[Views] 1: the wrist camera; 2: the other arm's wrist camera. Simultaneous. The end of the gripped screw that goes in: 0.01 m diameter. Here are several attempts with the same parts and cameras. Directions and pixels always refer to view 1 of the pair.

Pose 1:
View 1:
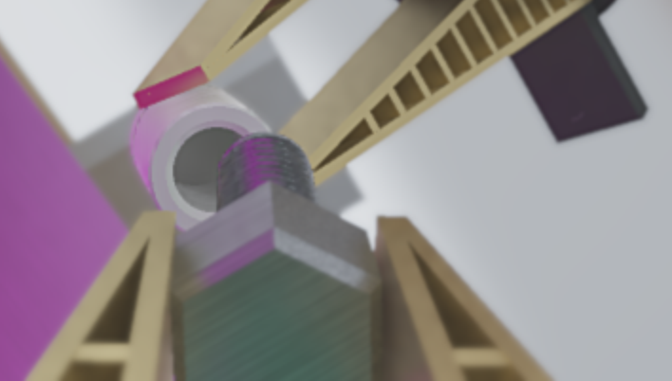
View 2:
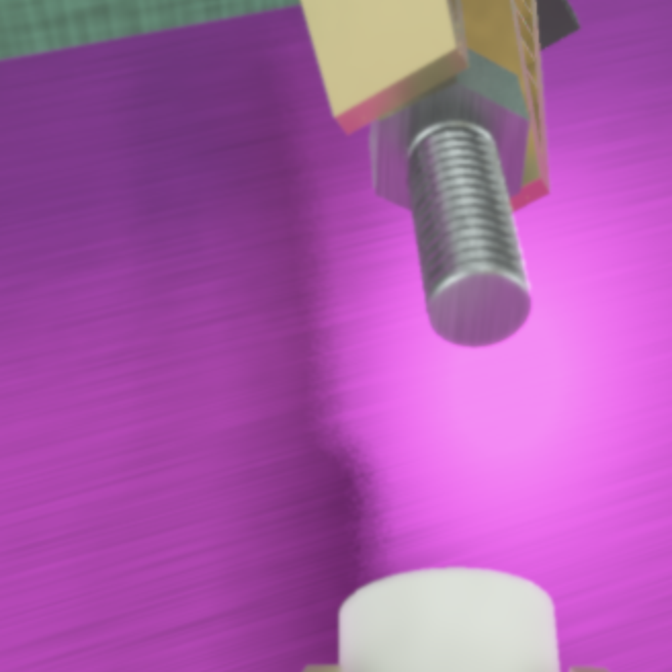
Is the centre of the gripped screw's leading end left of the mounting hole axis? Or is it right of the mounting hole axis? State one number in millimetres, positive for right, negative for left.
0
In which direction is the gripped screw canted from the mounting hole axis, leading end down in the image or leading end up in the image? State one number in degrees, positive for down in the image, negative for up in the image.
-9
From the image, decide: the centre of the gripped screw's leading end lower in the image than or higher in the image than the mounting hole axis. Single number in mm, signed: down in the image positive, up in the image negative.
-5
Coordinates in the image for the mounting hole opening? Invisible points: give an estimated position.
(216, 171)
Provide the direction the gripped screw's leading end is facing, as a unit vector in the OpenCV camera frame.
[-0.03, -0.17, 0.99]

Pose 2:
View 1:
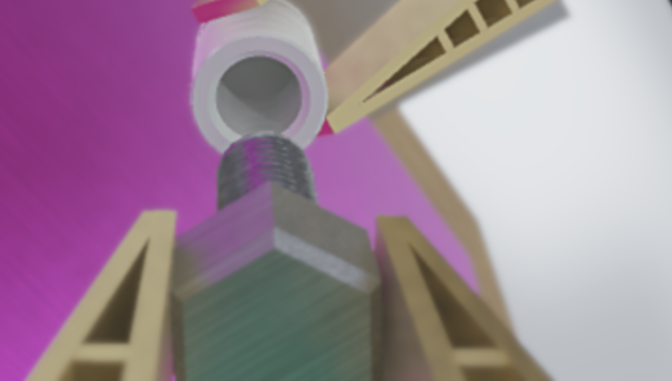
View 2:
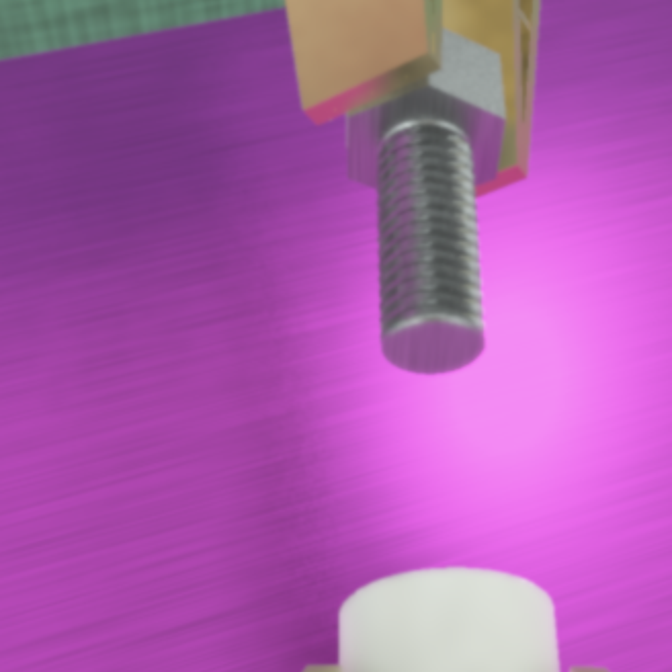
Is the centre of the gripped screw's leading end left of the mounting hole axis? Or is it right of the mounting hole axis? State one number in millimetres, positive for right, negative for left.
0
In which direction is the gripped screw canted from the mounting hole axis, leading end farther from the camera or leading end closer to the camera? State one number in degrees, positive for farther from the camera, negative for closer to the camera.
0
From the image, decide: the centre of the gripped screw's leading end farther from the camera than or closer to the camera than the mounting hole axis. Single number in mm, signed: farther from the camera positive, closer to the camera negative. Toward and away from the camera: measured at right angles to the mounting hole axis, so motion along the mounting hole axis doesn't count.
0
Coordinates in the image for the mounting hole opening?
(259, 100)
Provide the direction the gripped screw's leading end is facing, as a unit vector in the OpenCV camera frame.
[-0.03, -0.17, 0.99]

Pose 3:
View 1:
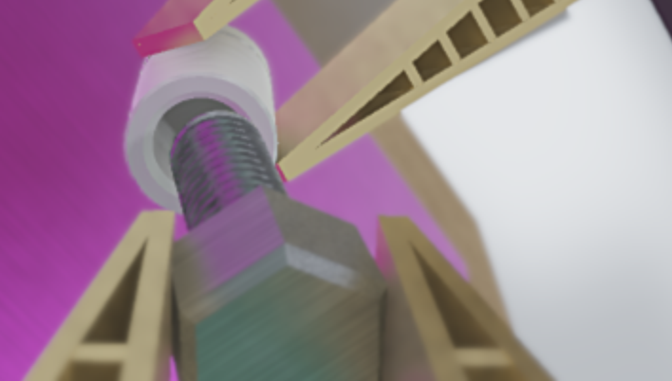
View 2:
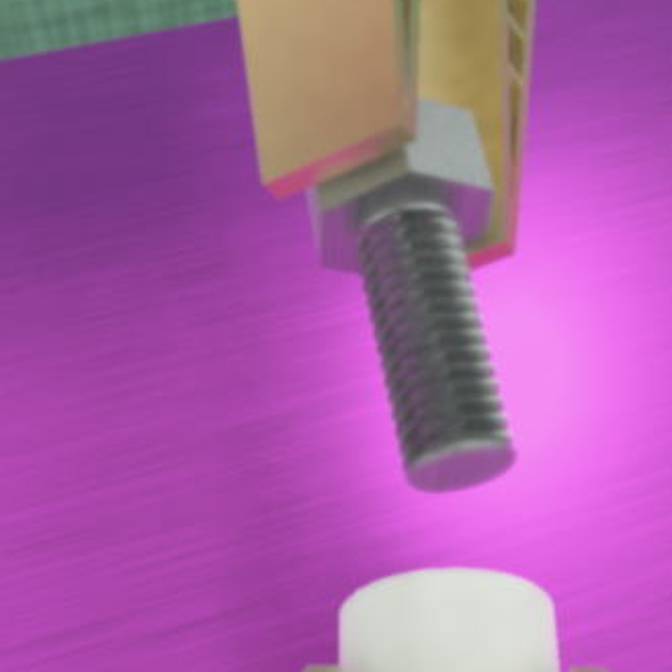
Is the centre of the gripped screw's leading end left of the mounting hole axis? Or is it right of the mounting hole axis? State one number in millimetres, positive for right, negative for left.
2
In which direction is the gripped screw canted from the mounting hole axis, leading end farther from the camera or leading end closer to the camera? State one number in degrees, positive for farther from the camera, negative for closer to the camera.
-5
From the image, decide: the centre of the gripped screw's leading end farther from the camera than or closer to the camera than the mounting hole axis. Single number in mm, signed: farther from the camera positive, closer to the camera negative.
-3
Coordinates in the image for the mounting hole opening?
(200, 146)
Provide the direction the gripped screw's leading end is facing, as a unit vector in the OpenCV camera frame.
[-0.20, -0.26, 0.94]

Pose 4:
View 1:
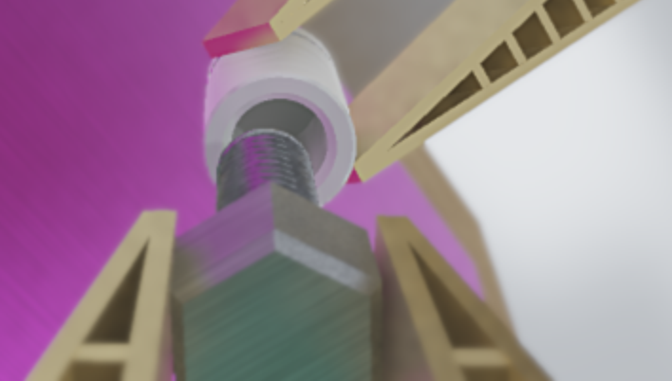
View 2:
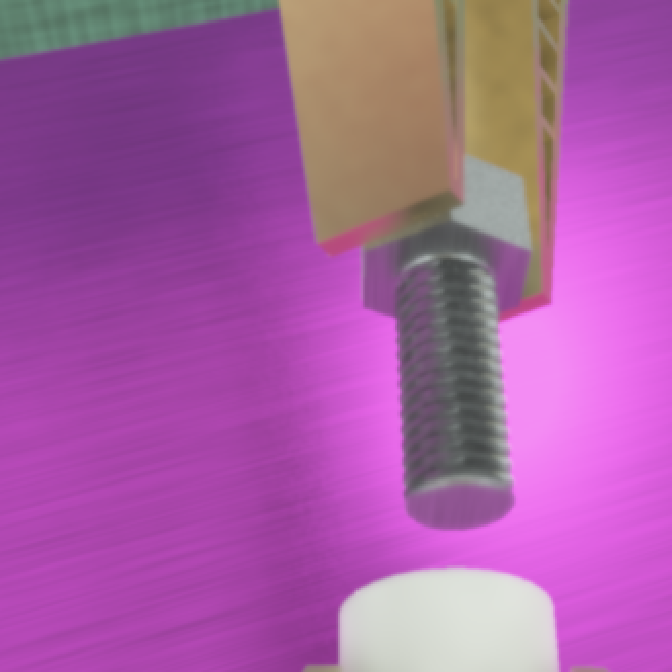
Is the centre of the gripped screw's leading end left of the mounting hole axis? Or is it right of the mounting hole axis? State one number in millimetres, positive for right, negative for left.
-2
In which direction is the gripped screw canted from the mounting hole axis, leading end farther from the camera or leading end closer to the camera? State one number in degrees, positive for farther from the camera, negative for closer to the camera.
-1
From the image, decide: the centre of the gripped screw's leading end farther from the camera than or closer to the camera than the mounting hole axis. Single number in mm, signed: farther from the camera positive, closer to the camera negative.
-1
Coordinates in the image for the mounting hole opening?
(279, 148)
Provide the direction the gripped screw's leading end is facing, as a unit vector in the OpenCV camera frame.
[-0.03, -0.18, 0.98]

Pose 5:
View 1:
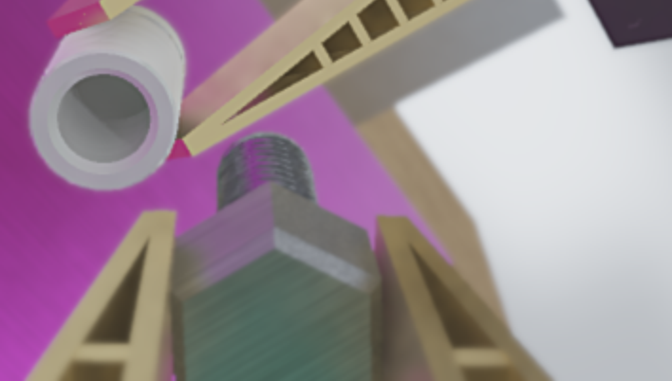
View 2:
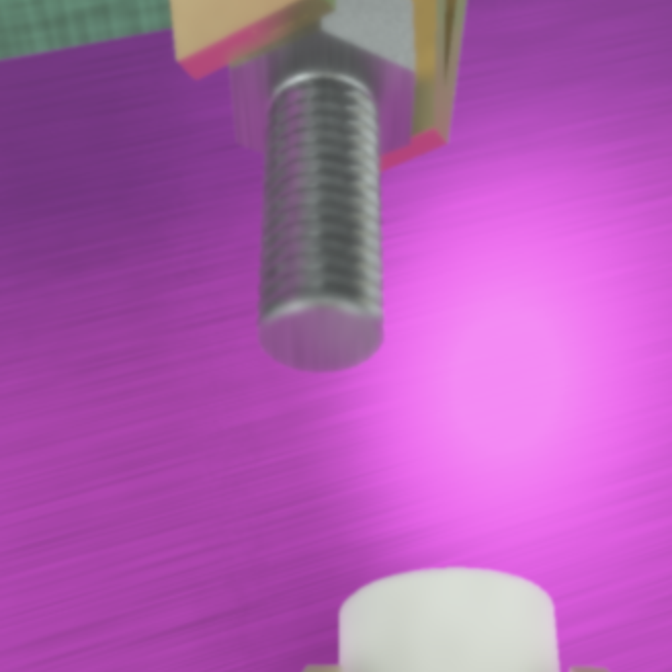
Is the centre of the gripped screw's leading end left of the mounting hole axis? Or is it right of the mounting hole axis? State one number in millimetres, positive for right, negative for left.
18
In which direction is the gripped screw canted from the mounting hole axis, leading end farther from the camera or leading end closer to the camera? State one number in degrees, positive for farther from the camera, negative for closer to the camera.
0
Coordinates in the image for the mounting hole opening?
(103, 121)
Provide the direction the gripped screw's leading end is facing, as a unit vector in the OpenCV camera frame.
[-0.03, -0.17, 0.99]
